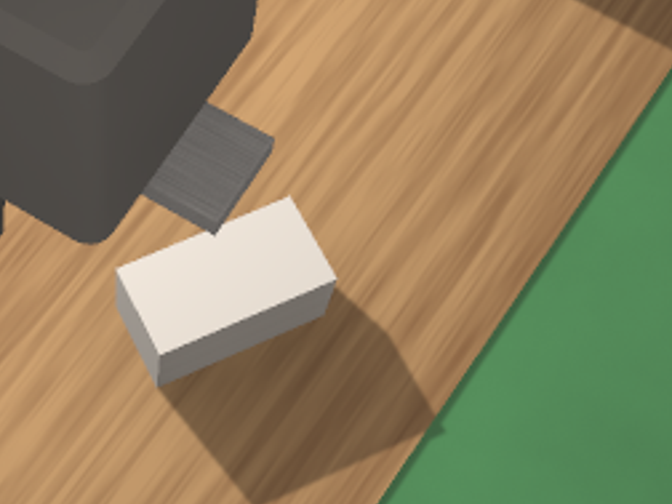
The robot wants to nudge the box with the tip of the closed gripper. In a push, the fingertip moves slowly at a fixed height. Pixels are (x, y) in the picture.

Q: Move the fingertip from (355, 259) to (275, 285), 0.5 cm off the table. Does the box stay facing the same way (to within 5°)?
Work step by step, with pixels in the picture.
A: In the picture, it goes mostly left.
The center of mass is at (222, 292). Projected to the push's height, it's at (220, 303).
The push's line passes through the center of mass.
Pushing left, through the center of mass, slides it with almost no turn.
Answer: Yes.
